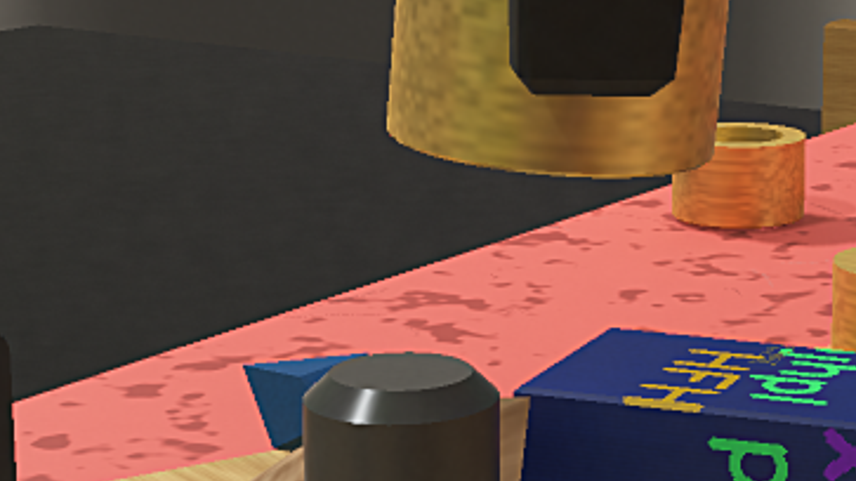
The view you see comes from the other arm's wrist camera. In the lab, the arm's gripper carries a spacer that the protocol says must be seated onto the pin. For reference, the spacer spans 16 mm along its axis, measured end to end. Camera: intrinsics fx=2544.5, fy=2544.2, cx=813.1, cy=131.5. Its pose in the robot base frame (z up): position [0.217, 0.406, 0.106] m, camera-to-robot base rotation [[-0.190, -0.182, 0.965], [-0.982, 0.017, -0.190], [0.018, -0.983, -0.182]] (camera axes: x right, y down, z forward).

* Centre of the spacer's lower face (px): (551, 142)
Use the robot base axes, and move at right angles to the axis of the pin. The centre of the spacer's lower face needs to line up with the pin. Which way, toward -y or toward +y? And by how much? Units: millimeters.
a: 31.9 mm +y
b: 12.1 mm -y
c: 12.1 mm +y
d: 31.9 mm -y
c
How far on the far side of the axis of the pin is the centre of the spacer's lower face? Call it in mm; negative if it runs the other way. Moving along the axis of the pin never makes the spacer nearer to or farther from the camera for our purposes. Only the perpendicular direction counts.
8.7
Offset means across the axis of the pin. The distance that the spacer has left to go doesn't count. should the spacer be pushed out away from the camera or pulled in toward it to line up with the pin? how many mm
pulled in toward the camera, 8.7 mm
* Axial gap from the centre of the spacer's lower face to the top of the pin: 15.9 mm
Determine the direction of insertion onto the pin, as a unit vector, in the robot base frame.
[0.00, 0.00, -1.00]
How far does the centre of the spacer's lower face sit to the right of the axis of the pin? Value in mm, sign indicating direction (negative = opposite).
11.6
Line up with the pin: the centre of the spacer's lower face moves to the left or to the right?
Left
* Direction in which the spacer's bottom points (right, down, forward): [-0.10, 0.98, 0.18]
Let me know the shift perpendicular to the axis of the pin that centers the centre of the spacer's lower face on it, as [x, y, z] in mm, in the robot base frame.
[-8.0, 12.1, 0.0]
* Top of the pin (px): (401, 370)
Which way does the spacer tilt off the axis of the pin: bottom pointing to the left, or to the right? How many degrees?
5° left
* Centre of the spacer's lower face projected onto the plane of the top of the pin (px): (551, 338)
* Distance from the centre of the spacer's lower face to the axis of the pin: 14.5 mm
